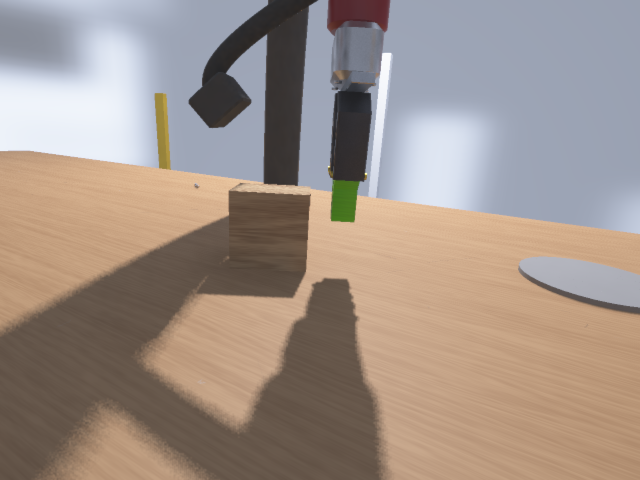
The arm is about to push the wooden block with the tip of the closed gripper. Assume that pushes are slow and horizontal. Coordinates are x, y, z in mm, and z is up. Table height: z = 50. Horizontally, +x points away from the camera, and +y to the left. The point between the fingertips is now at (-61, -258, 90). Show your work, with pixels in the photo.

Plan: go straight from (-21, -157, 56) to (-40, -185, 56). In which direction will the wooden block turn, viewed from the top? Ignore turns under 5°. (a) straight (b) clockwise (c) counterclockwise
Center of mass: (271, 225)
Path: (225, 240) to (252, 248)
The line of the push goes through the center of mass.
That leaves almost no lever to turn it.
Answer: a
